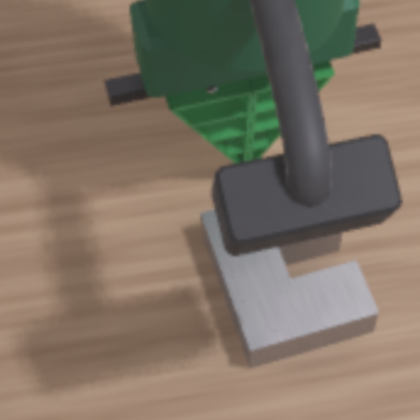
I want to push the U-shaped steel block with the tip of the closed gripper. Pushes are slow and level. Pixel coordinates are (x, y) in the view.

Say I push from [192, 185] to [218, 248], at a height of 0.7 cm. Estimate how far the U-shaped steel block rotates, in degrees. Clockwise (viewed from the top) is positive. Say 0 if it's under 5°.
-9
